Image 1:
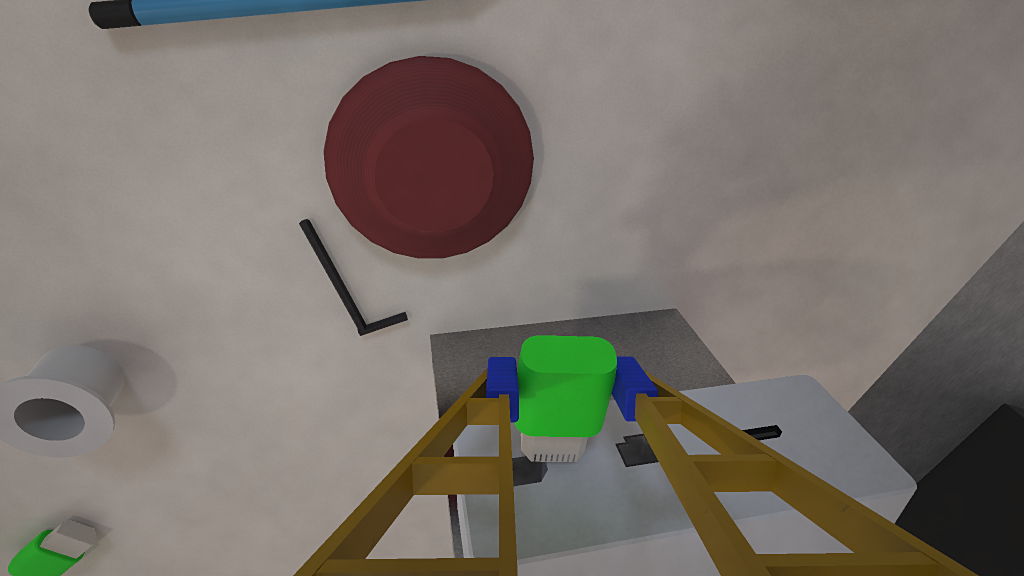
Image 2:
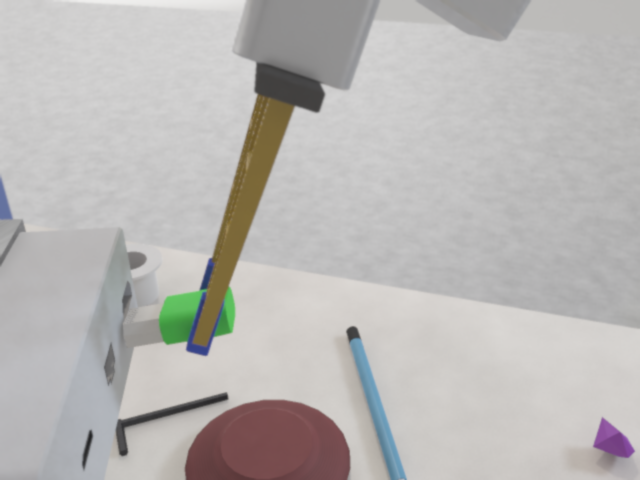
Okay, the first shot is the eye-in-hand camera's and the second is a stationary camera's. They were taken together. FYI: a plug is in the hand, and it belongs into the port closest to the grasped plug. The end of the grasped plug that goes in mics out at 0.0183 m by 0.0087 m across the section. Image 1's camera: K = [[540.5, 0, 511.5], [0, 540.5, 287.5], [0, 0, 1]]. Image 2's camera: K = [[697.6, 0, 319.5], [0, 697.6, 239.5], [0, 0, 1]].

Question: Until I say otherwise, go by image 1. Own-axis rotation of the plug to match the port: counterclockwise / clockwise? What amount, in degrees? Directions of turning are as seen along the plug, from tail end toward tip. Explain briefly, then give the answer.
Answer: Across its tip, its midline runs from [521, 448] to [584, 449]
Matched to the port, that would run from [521, 453] to [582, 444]
So it's rolled about 10° clockwise
Answer: Counterclockwise, 10 degrees
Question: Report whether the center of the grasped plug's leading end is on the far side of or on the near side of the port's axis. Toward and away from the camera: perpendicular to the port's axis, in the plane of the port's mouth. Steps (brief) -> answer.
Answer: Image 1: tip at [552, 448], port at [514, 471]
Image 2: tip at [128, 326], port at [126, 299]
Let g be the gap along the axis, d the offset away from image 1's camera, and s the offset to the right in image 1
s ≈ 10.6 mm
In image 1 it looks 6.5 mm out along the axis: 0.63 g + 0.78 d - 0.04 s = 6.5
In image 2 it looks 0.4 mm out along the axis: 0.98 g + 0.07 d - 0.2 s = 0.4
Solving: g = 2.1 mm, d = 7.2 mm
Answer: Far side
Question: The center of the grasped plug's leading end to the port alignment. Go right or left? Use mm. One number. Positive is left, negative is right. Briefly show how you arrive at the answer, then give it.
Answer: Tip at [552, 448], port at [514, 471]
Gap along the axis ≈ 2.0 mm
Pushed straight in, it lands at [552, 453]
Its miss has a component of 37.1 px right
Scale that way ≈ 3.5 px/mm
Offset = 37.1 / 3.5 = 10.6 mm
Answer: +10.6
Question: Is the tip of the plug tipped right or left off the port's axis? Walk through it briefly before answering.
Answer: Tip at [552, 448]
30 mm back along its center line: [564, 381]
If it were straight, that would be at [558, 369]
The difference has a component of 5.6 px right
At about 3.91 px/mm, that's 5.6 / 3.91 = 1.4 mm
Its tail end leans asin(1.4 / 30) = 3° that way, so its tip points left
Answer: Left
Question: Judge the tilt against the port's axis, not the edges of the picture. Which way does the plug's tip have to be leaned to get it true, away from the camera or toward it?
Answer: Toward
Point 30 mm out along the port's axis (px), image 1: [516, 392]
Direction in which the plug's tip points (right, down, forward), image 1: [-0.05, 0.77, 0.64]
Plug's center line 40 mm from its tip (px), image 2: [230, 309]
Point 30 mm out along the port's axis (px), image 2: [202, 294]
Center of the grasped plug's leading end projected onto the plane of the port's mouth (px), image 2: [123, 326]
